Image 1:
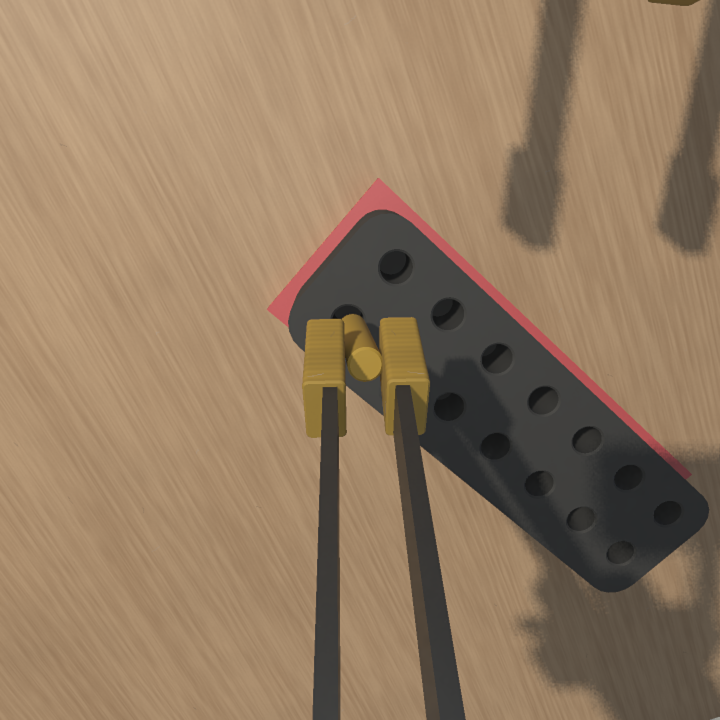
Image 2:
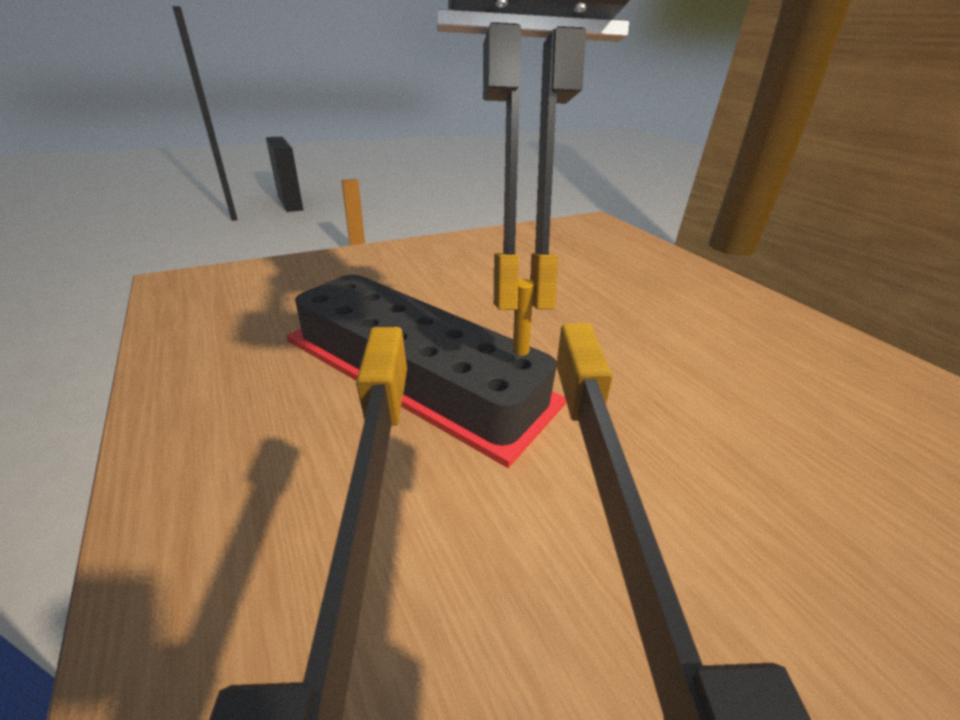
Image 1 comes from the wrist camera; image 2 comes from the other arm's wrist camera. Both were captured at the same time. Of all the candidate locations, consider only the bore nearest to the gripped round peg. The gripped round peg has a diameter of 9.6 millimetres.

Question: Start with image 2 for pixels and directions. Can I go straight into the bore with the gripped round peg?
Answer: No. Swing the gripped round peg's back end 3° to the right and 3° further from the camera, pivoting on its tip. Move the gripped round peg 1 mm to the right. Then slide it straight in.

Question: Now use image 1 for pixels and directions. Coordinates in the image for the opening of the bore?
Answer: (348, 321)

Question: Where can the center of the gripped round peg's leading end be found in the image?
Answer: (352, 327)

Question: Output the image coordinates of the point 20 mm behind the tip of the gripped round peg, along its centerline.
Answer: (357, 342)

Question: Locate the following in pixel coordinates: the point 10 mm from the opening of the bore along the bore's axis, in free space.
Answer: (348, 328)

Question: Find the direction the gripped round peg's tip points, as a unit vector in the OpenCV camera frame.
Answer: [-0.09, -0.28, 0.96]

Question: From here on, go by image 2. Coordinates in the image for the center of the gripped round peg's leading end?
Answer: (520, 351)

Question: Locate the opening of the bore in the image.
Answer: (521, 363)

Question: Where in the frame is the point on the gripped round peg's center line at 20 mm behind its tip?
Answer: (522, 322)

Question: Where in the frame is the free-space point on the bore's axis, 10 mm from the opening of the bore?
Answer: (523, 349)

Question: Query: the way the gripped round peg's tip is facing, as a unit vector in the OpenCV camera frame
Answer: [0.01, 0.79, 0.61]

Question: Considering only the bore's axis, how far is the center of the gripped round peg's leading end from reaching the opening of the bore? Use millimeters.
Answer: 8 mm

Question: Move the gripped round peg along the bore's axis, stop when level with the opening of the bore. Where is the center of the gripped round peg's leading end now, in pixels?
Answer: (519, 363)

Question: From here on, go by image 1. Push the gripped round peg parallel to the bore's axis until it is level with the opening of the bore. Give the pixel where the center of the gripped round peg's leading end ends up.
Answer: (351, 321)

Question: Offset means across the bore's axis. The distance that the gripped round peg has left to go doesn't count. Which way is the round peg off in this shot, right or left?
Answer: It's off to the right.
